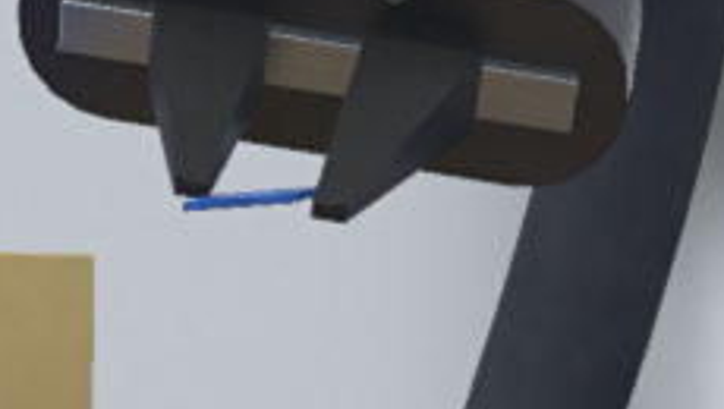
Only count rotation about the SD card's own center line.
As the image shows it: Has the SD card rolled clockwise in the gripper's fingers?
no
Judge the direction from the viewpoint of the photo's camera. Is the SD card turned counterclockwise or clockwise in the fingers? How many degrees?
counterclockwise, 14.1°
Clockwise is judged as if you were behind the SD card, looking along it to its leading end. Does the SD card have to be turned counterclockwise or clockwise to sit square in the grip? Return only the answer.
counterclockwise
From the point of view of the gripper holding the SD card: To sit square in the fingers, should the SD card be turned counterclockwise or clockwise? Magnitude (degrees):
counterclockwise, 14.1°
